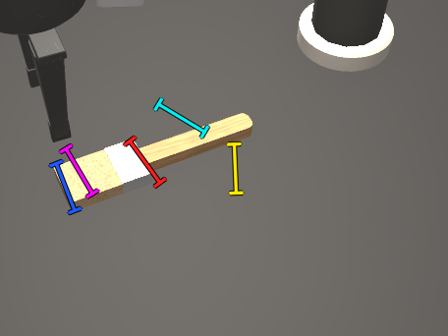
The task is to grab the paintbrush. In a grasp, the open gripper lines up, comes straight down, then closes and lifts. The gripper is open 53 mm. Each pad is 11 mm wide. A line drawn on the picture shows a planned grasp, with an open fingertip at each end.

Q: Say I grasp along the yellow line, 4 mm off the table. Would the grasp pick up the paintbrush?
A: No.
